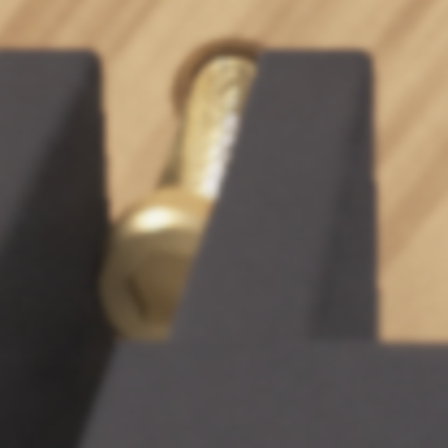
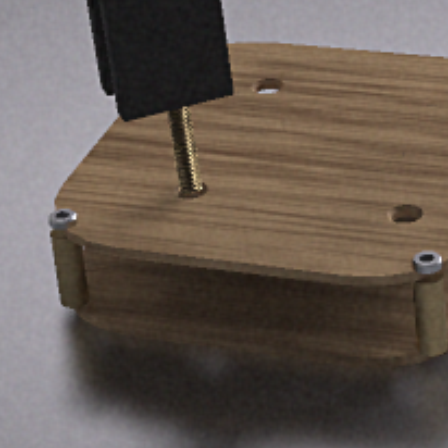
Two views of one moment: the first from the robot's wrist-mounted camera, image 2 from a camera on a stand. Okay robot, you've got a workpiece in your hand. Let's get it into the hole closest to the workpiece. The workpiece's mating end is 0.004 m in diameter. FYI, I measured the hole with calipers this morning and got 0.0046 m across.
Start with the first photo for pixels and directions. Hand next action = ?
It's lined up and straight, so guide it straight in.
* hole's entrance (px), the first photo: (233, 97)
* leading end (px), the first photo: (234, 98)
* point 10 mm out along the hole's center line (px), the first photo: (219, 159)
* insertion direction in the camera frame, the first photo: [-0.04, -0.31, 0.95]
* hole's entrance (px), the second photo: (190, 190)
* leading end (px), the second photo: (190, 188)
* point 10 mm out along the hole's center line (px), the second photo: (184, 138)
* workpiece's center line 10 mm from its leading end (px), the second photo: (182, 136)
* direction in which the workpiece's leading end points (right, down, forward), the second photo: [0.13, 0.87, 0.47]
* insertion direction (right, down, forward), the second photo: [0.10, 0.86, 0.50]
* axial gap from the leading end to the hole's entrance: 0.2 mm
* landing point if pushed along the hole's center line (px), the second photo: (190, 190)
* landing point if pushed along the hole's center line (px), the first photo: (234, 97)
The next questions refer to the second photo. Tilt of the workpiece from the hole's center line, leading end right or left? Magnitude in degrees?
right, 2 deg
